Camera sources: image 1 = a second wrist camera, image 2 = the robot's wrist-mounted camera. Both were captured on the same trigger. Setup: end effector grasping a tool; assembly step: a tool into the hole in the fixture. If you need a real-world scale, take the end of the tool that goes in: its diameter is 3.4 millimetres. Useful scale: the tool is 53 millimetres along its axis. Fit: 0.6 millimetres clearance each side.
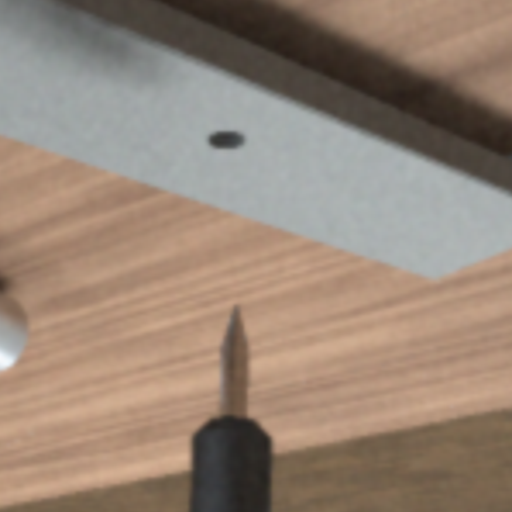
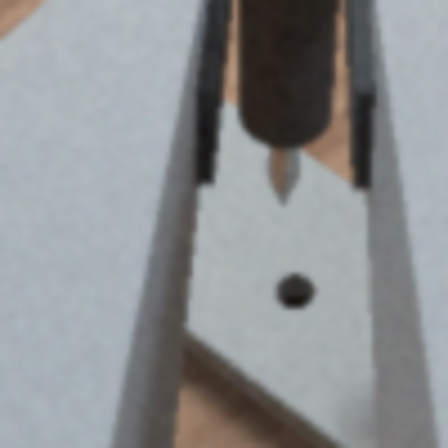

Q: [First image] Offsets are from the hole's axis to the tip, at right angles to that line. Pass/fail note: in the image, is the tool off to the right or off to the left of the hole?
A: Off to the right

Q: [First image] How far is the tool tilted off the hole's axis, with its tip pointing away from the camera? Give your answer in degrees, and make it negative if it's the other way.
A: -4

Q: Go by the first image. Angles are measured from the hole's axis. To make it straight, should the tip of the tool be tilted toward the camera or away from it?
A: The tip should be tilted 4° away from the camera.

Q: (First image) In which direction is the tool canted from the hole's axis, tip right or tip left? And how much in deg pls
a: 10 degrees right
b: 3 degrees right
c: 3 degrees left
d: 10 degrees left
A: b

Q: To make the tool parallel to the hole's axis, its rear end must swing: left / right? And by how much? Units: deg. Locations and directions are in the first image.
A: 3 degrees right
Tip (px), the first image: (236, 304)
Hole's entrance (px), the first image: (226, 140)
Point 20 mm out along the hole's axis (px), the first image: (229, 301)
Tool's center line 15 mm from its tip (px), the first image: (232, 430)
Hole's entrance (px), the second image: (295, 291)
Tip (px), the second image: (282, 203)
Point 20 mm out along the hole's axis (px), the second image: (290, 200)
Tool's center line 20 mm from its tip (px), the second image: (286, 84)
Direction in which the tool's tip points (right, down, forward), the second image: [-0.05, 0.71, 0.70]
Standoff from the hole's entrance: 20.8 mm
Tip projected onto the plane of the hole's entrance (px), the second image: (288, 298)
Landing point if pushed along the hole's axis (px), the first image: (232, 136)

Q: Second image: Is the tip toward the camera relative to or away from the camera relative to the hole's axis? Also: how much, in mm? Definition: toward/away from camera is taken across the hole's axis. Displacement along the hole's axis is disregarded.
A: 0.8 mm toward
